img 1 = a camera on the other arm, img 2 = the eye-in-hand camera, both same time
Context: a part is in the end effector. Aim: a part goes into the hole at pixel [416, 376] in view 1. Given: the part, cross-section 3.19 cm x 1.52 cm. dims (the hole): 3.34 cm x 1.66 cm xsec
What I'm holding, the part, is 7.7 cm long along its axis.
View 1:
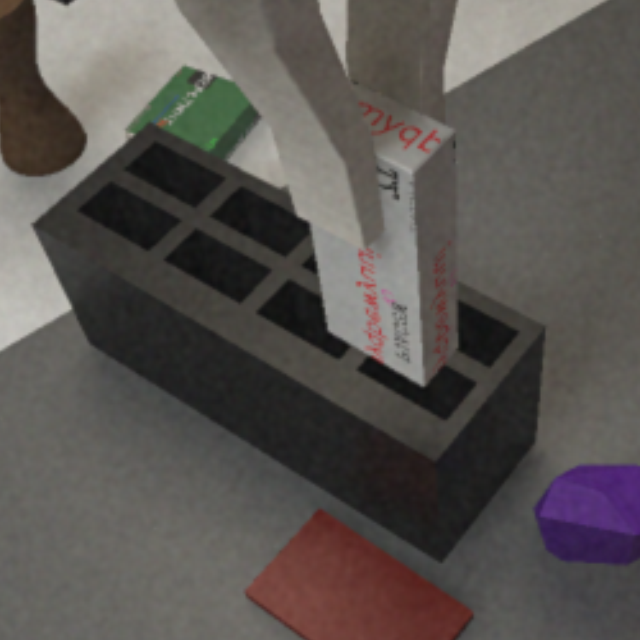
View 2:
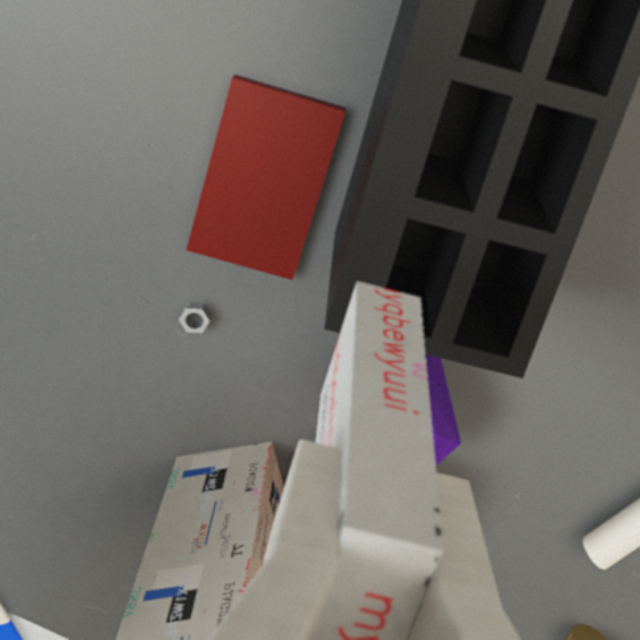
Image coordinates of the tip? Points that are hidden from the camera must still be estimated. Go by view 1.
[392, 340]

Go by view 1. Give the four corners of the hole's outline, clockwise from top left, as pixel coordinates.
[388, 333], [478, 382], [446, 421], [355, 369]

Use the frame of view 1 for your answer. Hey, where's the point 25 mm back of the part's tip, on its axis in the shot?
[387, 279]

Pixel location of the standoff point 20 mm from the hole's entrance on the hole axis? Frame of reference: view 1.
[413, 335]

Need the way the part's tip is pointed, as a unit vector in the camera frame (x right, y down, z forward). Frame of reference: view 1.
[0.04, 0.51, 0.86]

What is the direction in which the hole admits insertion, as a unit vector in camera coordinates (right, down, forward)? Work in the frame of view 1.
[0.05, 0.52, 0.85]

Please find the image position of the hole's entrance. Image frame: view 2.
[419, 279]

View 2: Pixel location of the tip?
[369, 346]

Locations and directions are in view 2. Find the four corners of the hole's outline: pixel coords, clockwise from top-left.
[407, 218], [466, 233], [430, 338], [373, 324]

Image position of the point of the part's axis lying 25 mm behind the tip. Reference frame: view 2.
[368, 411]

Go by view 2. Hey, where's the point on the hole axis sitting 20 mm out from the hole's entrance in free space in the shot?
[423, 316]

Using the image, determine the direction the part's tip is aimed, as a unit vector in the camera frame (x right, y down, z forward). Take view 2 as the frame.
[0.01, -0.32, 0.95]

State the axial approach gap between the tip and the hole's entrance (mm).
34.2

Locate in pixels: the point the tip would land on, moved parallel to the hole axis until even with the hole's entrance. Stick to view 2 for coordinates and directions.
[370, 279]

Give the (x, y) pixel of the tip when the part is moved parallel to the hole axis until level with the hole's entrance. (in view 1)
[400, 411]

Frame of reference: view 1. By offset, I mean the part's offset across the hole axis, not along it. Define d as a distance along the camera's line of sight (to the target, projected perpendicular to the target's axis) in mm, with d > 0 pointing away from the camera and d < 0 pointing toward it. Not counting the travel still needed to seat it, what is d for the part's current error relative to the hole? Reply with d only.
-12.2

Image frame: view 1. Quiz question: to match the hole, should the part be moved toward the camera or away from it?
Away from it

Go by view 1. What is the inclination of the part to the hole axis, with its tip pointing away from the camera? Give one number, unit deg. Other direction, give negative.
0.5
